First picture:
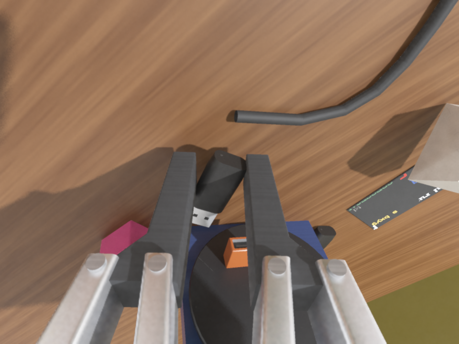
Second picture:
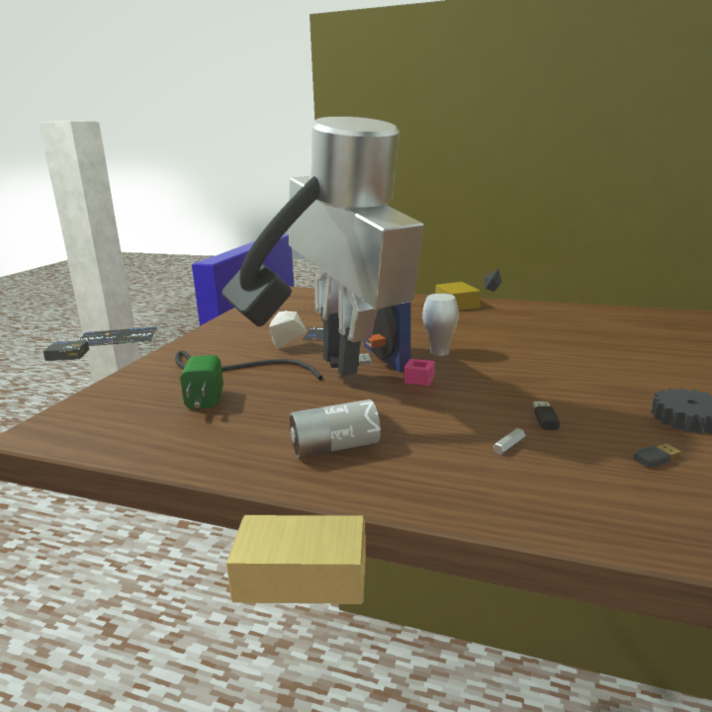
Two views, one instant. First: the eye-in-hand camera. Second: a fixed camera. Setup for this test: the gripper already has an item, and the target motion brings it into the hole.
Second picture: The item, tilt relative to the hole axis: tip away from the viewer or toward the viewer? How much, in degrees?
toward, 12°
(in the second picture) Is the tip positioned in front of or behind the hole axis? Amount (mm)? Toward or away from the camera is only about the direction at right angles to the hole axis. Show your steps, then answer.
The second picture: tip at (369, 358), hole at (368, 342)
The first picture: tip at (196, 220), hole at (245, 243)
Let g be the gap along the axis, d the offset away from the second picture's camera, and s the offset downward in the second picture
s ≈ 16.1 mm
In the second picture it looks 1.1 mm out along the axis: 0.92 g + 0.39 d - 0.01 s = 1.1
In the first picture it looks -24.2 mm across the axis (right is positive): 0.56 d - 0.83 s = -24.2
Solving: g = 9.6 mm, d = -19.4 mm
Final answer: in front, 19.4 mm
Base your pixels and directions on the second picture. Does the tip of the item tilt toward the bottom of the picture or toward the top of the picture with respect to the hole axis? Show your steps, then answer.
Tip at (369, 358)
30 mm back along its center line: (338, 361)
If it were straight, that would be at (340, 364)
The difference has a component of 3.2 px toward the top of the picture
At about 1.06 px/mm, that's 3.2 / 1.06 = 3.0 mm
Its rear end leans asin(3.0 / 30) = 6° that way, so its tip points toward the bottom of the picture
Final answer: down
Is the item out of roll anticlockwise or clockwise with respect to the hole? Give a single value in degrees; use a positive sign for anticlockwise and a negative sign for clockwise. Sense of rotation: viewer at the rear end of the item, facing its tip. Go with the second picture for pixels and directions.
-12
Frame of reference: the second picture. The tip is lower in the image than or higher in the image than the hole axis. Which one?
lower
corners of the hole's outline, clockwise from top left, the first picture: (232, 239), (256, 238), (259, 246), (234, 248)
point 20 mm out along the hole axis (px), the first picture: (256, 217)
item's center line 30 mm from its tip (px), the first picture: (222, 175)
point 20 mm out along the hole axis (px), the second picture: (349, 345)
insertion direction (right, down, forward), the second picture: [0.92, -0.17, 0.37]
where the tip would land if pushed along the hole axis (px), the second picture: (378, 357)
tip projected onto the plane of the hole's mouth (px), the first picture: (194, 232)
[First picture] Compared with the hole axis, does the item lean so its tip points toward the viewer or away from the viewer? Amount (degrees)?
toward, 5°
